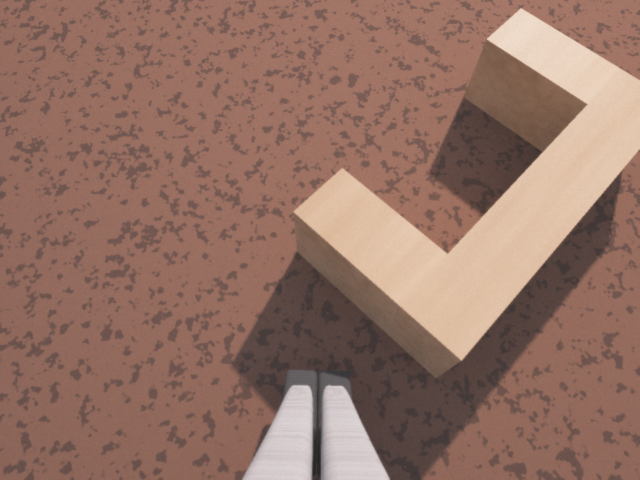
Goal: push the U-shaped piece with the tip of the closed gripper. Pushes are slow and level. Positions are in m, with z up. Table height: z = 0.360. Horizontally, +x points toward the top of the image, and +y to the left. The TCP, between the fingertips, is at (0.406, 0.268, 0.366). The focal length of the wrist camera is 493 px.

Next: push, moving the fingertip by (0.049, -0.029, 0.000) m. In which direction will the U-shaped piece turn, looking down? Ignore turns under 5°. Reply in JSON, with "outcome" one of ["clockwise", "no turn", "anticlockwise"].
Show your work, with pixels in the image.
The push goes from (317, 391) to (405, 239).
In the image, it goes mostly up.
The center of mass is at (500, 193). Projected to the push's height, it's at (491, 205).
The push's line passes left of the center of mass.
Pushing up, left of the center of mass, turns it clockwise.
Answer: {"outcome": "clockwise"}

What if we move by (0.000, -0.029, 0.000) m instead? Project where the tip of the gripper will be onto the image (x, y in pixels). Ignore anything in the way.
(415, 391)
